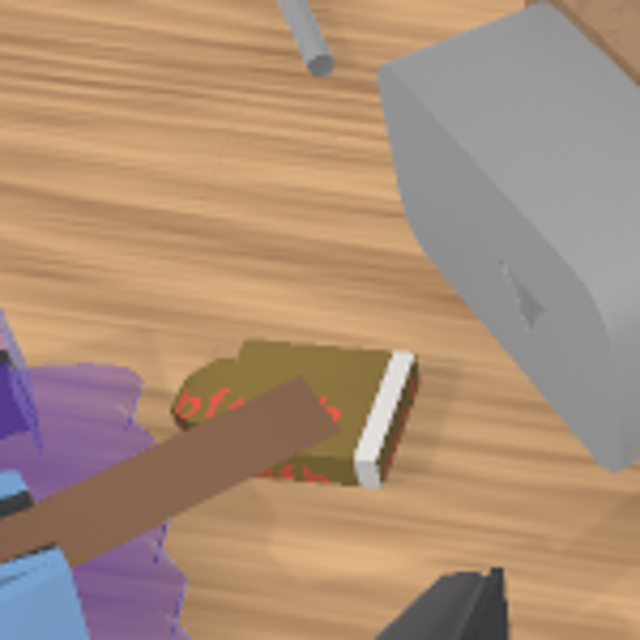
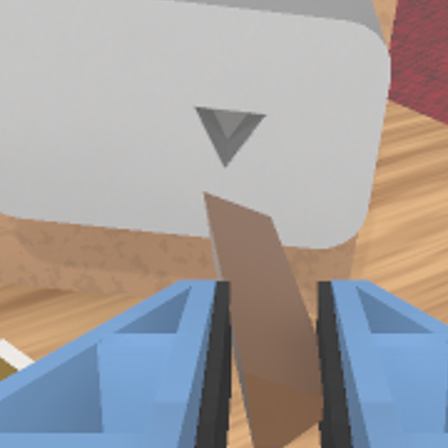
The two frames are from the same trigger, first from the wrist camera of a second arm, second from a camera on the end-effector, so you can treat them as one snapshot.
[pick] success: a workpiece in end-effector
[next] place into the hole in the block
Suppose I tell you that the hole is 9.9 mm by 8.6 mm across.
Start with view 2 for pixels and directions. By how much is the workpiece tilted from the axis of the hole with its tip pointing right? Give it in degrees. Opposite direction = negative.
-7
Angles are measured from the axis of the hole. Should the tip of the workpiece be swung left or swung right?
It should be swung right.
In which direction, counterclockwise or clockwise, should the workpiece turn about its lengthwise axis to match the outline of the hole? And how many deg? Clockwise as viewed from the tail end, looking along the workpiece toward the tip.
counterclockwise, 17 deg
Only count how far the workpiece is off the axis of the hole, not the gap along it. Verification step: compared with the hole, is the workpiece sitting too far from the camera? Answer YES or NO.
YES
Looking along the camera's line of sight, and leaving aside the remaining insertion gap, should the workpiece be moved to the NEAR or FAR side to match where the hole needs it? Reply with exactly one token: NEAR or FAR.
NEAR
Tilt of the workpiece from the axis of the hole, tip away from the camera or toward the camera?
away
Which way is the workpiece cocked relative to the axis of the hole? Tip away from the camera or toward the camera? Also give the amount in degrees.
away, 7 deg
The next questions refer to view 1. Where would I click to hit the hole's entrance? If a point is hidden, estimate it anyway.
(523, 299)
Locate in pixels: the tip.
(319, 413)
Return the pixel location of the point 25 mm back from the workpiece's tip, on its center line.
(111, 517)
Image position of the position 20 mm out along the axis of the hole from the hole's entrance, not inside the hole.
(376, 371)
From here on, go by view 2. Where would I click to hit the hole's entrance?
(228, 130)
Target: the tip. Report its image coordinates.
(229, 223)
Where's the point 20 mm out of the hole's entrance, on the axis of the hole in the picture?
(222, 188)
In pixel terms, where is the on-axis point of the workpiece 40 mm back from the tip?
(271, 376)
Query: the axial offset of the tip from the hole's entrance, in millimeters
28 mm
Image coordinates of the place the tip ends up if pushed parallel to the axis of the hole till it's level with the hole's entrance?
(236, 137)
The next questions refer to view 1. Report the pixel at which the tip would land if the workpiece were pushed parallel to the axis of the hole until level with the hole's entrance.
(529, 310)
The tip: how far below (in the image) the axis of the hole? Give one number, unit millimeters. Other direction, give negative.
2
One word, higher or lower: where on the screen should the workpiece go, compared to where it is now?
higher
